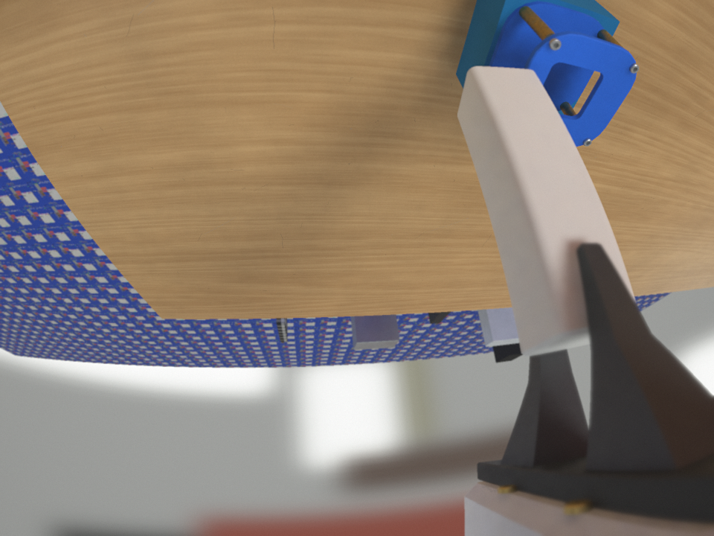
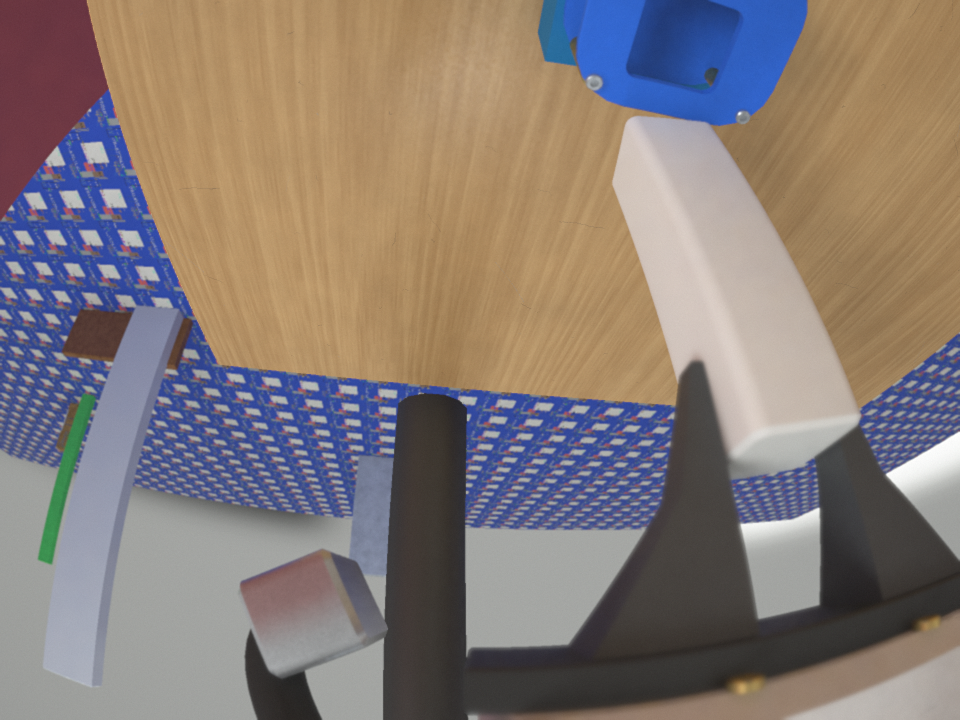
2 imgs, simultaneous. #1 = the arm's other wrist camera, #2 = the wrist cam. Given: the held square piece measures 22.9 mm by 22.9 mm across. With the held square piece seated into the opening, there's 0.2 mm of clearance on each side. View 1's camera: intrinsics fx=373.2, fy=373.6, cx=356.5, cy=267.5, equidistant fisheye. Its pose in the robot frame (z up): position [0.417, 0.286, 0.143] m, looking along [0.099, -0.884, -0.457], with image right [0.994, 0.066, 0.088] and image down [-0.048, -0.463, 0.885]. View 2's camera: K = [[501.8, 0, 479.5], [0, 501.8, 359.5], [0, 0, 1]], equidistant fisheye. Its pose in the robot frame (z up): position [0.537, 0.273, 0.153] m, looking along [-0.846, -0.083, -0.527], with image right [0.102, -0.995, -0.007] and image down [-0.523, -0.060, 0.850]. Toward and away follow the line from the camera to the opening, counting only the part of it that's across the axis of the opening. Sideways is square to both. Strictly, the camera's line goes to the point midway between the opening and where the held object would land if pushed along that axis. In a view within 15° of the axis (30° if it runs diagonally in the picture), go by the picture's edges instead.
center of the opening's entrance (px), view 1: (568, 93)
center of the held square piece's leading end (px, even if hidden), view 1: (494, 93)
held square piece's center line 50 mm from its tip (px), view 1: (549, 229)
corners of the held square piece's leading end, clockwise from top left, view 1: (470, 66), (532, 70), (514, 116), (458, 116)
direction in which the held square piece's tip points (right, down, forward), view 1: [-0.09, -0.91, 0.40]
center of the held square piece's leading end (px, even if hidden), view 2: (660, 154)
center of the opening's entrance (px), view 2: (685, 43)
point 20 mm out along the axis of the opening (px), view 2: (716, 83)
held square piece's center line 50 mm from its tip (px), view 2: (734, 314)
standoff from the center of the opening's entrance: 2.8 mm
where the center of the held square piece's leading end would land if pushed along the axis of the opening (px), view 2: (657, 148)
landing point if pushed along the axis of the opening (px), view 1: (492, 88)

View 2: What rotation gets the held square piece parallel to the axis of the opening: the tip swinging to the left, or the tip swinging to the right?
right

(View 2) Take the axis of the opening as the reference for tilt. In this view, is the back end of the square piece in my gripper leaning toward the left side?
No

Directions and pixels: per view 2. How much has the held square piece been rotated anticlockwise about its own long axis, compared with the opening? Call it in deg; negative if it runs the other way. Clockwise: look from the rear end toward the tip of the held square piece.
+6

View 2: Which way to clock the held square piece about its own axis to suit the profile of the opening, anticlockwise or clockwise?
clockwise

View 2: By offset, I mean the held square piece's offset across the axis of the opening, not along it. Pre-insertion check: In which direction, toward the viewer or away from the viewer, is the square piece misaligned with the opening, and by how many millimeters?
Away from the viewer, 23.2 mm

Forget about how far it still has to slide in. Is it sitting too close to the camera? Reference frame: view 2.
No

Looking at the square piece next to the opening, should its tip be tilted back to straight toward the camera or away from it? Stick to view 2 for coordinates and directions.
Its tip should be tilted back away from the camera.

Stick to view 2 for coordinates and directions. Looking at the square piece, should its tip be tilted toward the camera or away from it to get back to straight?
away

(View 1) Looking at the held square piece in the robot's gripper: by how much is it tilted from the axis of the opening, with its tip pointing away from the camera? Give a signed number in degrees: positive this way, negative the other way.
-3

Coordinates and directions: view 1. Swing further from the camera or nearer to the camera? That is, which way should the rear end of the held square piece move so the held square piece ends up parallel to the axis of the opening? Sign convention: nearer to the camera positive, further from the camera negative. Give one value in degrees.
+3
